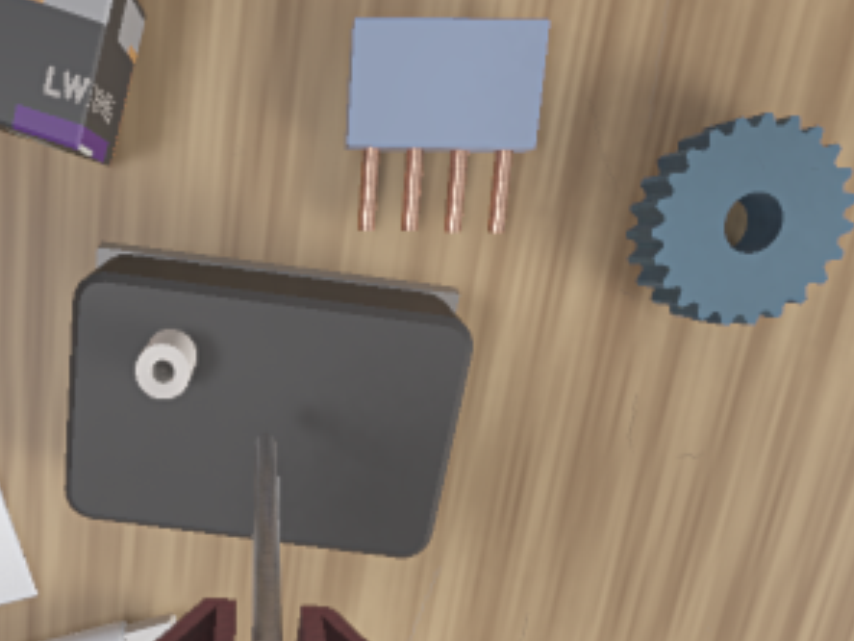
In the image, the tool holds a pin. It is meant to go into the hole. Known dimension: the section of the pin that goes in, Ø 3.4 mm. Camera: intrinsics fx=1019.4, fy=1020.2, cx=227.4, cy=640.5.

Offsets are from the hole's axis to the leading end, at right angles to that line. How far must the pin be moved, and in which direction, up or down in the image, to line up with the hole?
9.0 mm up
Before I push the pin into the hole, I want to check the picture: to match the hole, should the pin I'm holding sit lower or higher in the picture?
higher
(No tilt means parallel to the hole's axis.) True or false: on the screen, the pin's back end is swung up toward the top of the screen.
False
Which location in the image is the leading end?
x=265, y=433
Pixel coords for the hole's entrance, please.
x=162, y=371
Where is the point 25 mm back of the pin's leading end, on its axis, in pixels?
x=266, y=497
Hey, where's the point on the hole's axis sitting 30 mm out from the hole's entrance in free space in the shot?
x=137, y=420
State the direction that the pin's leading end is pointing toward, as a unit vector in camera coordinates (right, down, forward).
[0.03, -0.53, 0.85]
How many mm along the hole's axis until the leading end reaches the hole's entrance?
Hard to tell when looking along the axis: about 0 to 12 mm. A side view would help.
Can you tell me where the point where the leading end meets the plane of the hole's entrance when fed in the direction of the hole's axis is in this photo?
x=265, y=429
